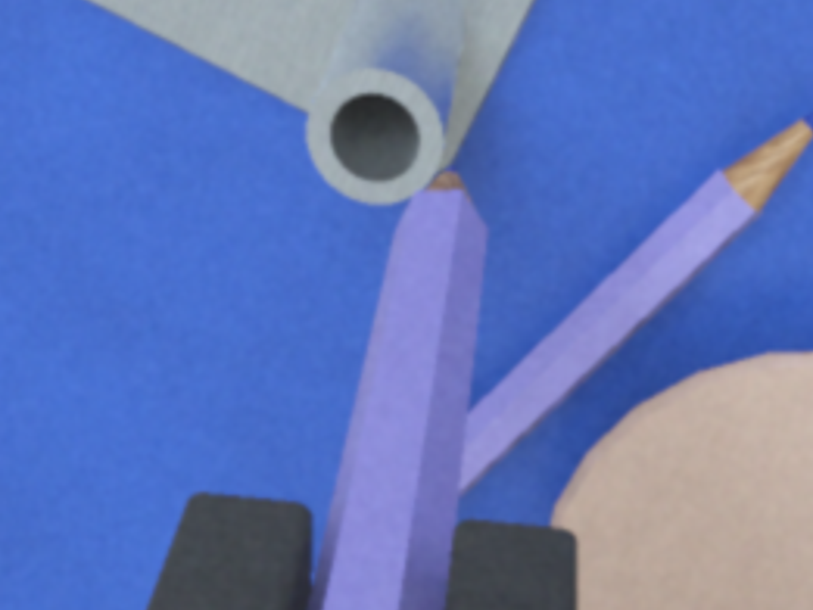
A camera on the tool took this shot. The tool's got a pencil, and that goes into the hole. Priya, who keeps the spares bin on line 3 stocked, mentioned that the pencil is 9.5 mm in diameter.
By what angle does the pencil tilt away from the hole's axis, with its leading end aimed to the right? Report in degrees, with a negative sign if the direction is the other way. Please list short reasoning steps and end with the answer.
Leading end at (451, 170)
50 mm back along its center line: (417, 367)
If it were straight, that would be at (417, 367)
The difference has a component of 0.0 px to the right
At about 11.63 px/mm, that's 0.0 / 11.63 = 0.0 mm
Its tail end leans asin(0.0 / 50) = 0° that way
Answer: 0
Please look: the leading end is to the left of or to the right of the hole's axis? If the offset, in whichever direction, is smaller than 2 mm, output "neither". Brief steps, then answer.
Leading end at (451, 170), hole at (375, 138)
Gap along the axis ≈ 8.9 mm
Pushed straight in, it lands at (456, 144)
Its miss has a component of 80.5 px to the right
Scale that way ≈ 8.73 px/mm
Offset = 80.5 / 8.73 = 9.2 mm
Answer: right
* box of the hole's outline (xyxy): [329, 92, 420, 182]
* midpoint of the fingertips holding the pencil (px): (381, 575)
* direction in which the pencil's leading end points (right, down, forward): [-0.01, -0.58, 0.82]
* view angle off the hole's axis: 19 degrees
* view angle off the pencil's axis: 20 degrees
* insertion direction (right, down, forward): [-0.01, -0.58, 0.82]
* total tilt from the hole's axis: 0 degrees
